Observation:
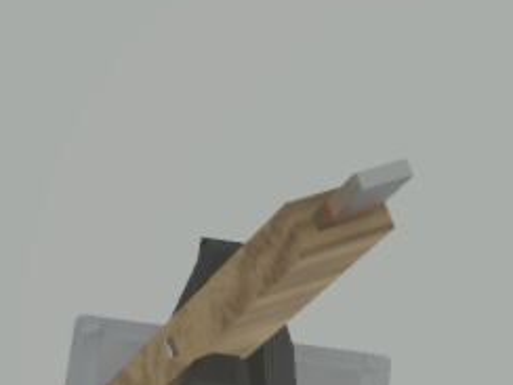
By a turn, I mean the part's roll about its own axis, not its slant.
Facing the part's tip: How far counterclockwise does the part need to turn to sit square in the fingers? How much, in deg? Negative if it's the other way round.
-31
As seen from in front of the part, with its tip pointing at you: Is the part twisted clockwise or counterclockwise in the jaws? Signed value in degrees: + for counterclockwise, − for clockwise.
31
